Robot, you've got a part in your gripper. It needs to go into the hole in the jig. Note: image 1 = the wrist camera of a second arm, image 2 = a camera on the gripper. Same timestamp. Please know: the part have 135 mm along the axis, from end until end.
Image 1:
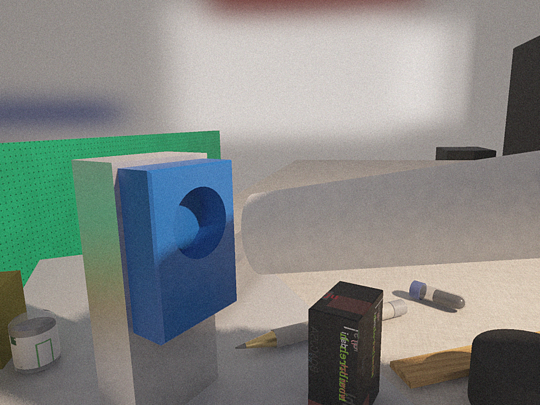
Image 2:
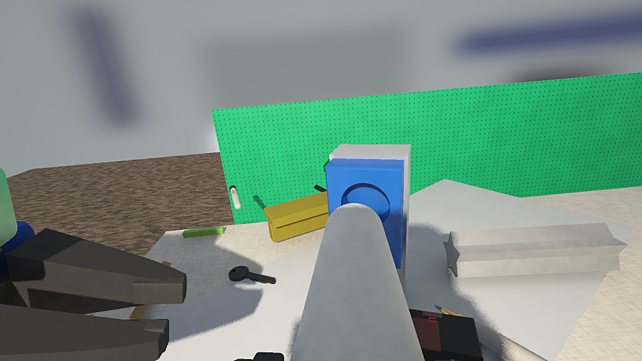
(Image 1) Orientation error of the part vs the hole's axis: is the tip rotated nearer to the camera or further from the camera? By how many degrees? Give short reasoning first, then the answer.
If it were straight, the part would be seen about 55° from end-on
It's seen about 65° from end-on
Its rear end leans 65 - 55 = 10° further from the camera, so its tip points nearer to the camera
Answer: 10 degrees nearer
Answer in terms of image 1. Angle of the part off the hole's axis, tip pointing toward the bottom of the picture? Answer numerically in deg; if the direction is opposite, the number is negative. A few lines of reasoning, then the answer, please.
Tip at (260, 233)
50 mm back along its center line: (391, 219)
If it were straight, that would be at (385, 256)
The difference has a component of 38.0 px toward the top of the picture
At about 3.0 px/mm, that's 38.0 / 3.0 = 12.7 mm
Its rear end leans asin(12.7 / 50) = 15° that way, so its tip points toward the bottom of the picture
Answer: 15
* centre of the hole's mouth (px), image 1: (201, 222)
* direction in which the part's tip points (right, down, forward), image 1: [-0.91, 0.13, 0.39]
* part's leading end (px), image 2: (353, 231)
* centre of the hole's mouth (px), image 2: (364, 205)
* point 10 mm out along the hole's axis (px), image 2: (361, 212)
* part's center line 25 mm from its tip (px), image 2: (354, 249)
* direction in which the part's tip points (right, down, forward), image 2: [0.10, -0.18, 0.98]
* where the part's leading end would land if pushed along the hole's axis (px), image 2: (364, 206)
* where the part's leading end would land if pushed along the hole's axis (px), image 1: (201, 223)
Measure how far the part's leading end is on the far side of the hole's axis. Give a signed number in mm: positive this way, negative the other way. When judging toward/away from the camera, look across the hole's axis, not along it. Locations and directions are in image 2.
0.0
